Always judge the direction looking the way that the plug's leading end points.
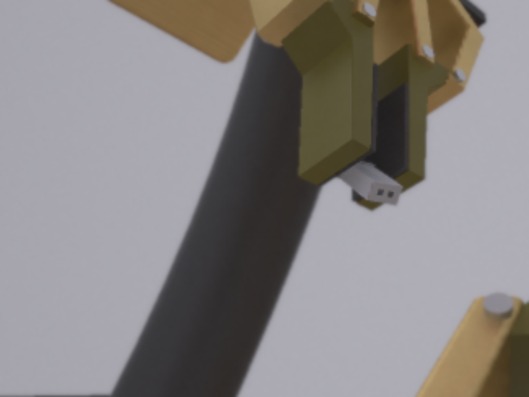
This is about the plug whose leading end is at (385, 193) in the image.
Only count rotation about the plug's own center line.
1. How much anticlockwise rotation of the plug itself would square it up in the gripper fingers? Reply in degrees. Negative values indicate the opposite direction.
13
